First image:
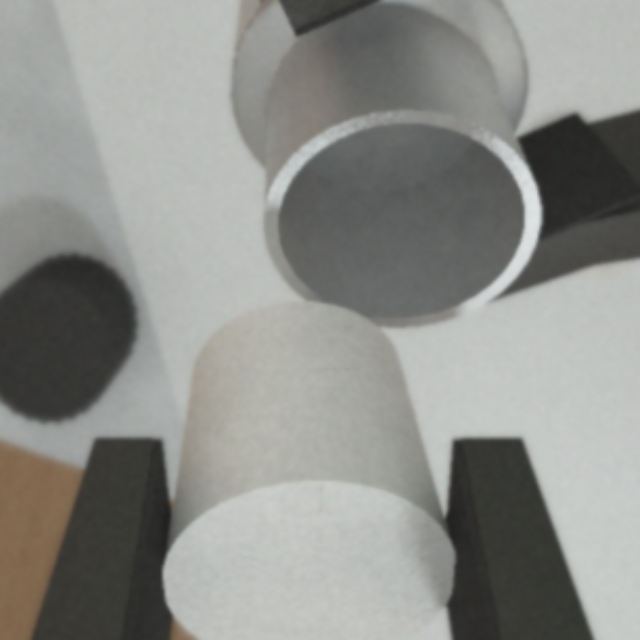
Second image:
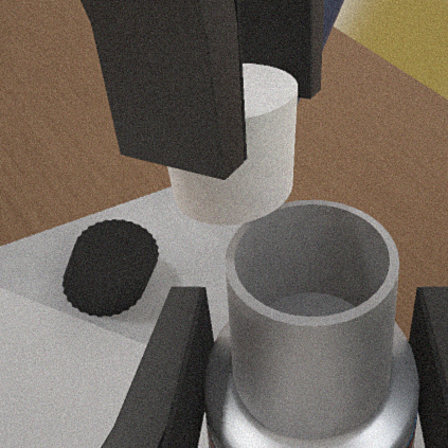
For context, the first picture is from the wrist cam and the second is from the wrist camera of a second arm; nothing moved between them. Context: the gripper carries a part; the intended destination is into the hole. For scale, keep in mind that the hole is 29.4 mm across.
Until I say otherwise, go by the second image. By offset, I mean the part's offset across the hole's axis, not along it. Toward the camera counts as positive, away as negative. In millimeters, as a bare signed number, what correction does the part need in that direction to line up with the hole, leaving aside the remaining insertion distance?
23
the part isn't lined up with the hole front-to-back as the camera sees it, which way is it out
back, away from the camera
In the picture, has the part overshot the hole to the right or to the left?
It has overshot to the left.
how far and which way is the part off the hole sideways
16 mm left
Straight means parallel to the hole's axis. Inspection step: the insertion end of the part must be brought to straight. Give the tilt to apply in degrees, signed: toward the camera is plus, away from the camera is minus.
3°
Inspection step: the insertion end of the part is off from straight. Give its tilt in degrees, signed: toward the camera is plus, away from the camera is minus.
-3°
